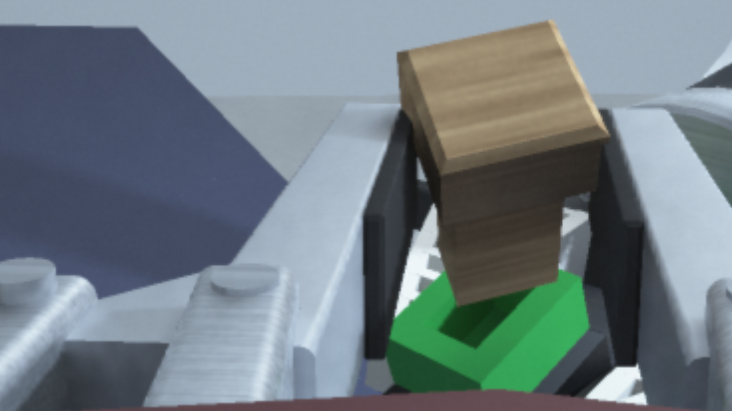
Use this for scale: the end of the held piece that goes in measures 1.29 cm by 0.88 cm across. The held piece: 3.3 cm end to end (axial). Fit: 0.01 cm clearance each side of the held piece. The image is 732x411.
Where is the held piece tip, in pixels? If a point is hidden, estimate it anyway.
(497, 268)
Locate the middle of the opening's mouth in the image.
(480, 304)
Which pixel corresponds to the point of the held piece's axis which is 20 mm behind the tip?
(498, 166)
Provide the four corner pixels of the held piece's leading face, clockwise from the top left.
(444, 255), (531, 234), (550, 281), (461, 304)
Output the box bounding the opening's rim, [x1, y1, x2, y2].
[422, 264, 537, 349]
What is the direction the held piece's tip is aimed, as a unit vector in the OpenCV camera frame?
[0.01, 0.67, 0.74]
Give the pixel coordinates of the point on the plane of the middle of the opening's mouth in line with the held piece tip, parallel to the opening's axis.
(508, 318)
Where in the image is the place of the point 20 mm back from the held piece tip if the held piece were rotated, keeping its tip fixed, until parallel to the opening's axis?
(469, 140)
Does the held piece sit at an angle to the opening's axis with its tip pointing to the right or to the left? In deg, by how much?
left, 7°
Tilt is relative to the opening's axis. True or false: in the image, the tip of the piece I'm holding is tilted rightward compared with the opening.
False
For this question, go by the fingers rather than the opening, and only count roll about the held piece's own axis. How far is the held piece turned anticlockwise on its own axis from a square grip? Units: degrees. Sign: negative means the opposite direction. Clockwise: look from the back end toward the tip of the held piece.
18
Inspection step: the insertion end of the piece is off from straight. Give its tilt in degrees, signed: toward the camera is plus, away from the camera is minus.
-15°
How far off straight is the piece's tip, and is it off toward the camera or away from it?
15°, away from the camera
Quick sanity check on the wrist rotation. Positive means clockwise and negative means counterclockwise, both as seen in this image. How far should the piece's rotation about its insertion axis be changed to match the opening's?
-36°
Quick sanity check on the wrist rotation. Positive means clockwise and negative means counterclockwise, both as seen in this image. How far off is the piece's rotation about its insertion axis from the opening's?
36°
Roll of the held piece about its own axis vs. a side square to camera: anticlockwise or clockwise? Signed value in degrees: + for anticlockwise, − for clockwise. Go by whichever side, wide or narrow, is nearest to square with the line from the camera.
18
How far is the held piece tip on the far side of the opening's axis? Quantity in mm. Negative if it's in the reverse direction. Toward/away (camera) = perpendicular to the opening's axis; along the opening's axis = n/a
-4
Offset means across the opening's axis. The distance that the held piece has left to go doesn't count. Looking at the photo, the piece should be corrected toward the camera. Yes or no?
No
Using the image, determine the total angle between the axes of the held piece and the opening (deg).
17°
